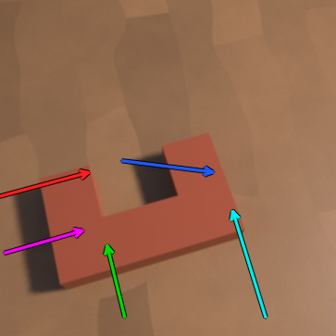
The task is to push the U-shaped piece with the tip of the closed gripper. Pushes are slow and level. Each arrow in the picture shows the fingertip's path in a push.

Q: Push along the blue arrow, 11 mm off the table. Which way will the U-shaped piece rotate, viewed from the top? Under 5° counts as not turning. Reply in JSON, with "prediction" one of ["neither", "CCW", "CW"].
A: {"prediction": "CW"}
